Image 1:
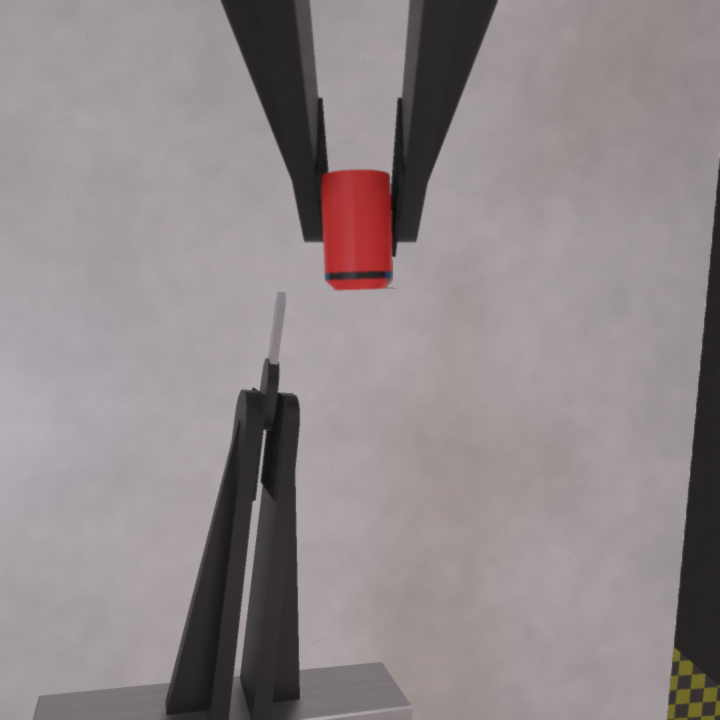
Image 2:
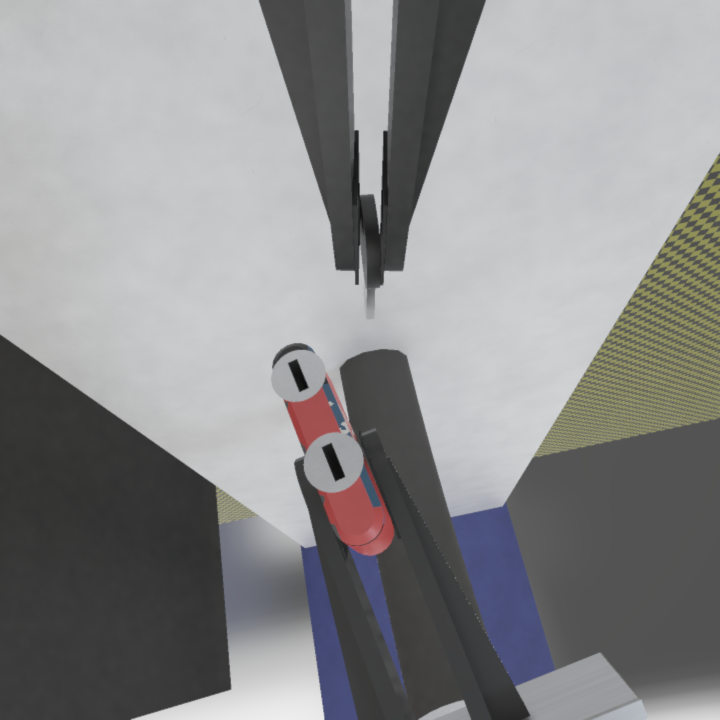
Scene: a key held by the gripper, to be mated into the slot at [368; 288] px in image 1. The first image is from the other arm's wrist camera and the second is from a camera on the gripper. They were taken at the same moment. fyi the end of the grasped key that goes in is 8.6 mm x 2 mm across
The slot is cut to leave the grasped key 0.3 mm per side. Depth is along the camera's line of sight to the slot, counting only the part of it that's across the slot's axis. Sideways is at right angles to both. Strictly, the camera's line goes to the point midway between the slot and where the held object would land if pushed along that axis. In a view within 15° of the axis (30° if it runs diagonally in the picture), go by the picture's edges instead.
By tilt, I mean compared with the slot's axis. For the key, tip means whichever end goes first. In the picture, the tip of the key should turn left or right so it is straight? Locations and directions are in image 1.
left
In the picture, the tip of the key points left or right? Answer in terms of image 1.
right
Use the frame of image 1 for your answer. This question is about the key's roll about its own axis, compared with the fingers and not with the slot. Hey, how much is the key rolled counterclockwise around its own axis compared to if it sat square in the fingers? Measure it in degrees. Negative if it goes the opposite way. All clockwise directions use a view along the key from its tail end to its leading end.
7
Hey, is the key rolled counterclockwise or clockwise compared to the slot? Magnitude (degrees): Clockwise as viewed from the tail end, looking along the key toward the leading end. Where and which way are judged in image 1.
17° clockwise
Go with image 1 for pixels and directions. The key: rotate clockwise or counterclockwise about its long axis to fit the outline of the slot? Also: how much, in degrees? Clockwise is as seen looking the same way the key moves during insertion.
17° counterclockwise
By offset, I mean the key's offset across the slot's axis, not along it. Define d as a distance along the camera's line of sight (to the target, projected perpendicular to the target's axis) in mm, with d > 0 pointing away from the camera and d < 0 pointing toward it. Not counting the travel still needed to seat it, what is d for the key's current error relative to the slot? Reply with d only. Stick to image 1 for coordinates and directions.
11.0
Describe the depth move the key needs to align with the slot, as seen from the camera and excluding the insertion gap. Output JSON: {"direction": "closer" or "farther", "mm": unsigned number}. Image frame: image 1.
{"direction": "closer", "mm": 11.0}
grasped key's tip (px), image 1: [281, 292]
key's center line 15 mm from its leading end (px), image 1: [274, 347]
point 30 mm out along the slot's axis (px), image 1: [372, 405]
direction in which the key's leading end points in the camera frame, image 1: [0.15, -0.98, -0.13]
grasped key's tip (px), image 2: [368, 311]
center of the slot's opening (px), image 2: [298, 375]
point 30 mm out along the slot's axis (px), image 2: [259, 319]
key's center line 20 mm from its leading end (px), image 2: [369, 264]
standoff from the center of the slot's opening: 0.04 cm
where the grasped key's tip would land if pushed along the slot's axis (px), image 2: [369, 312]
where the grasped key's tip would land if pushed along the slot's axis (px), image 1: [281, 290]
